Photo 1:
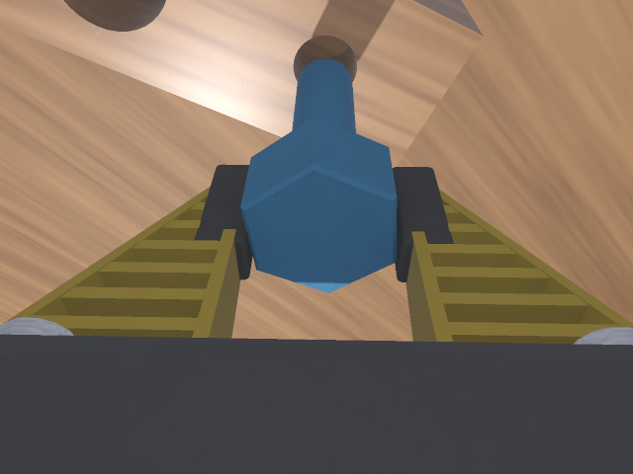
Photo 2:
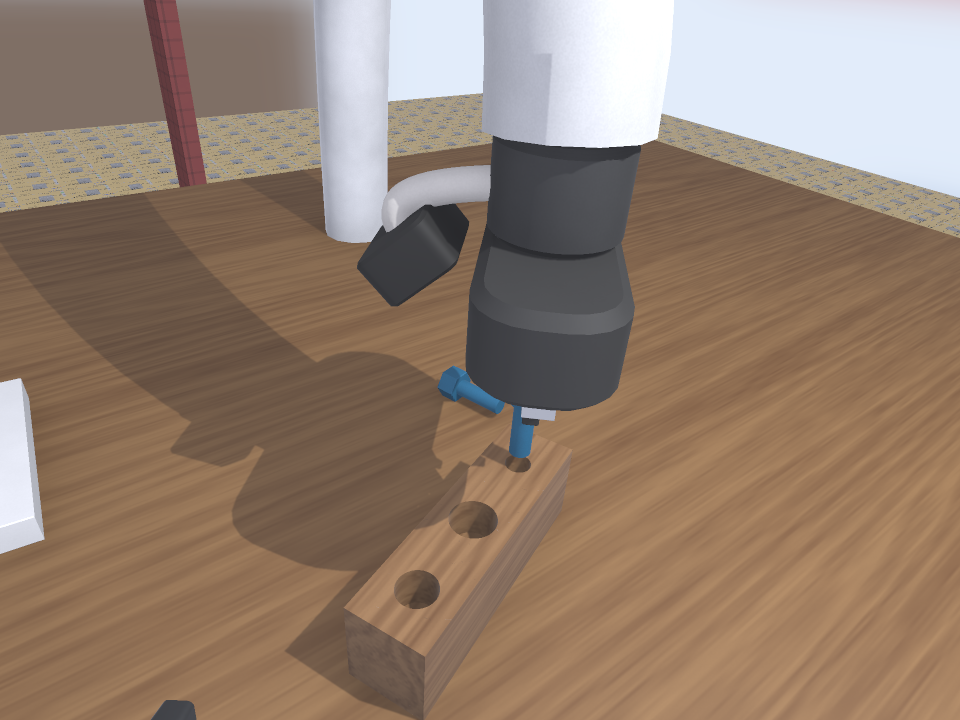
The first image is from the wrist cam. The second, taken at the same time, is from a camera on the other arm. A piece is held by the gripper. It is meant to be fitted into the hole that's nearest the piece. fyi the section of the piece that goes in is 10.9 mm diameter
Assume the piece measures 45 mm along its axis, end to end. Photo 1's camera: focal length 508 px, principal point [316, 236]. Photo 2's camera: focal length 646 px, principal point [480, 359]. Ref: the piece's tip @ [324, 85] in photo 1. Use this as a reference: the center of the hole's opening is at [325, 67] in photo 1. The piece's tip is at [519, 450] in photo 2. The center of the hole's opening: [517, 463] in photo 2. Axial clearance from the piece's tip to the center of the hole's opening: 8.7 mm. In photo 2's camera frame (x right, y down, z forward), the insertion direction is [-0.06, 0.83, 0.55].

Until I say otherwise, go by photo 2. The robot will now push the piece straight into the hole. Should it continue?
Yes. It's lined up and straight, so slide it straight in.
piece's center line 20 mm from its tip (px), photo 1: [323, 138]
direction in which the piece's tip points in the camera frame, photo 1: [0.02, -0.66, 0.75]
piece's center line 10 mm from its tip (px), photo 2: [521, 435]
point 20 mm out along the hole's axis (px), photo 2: [521, 433]
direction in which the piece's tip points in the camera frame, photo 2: [-0.07, 0.83, 0.55]
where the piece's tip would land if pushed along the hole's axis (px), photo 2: [517, 463]
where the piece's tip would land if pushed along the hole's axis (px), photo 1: [325, 67]
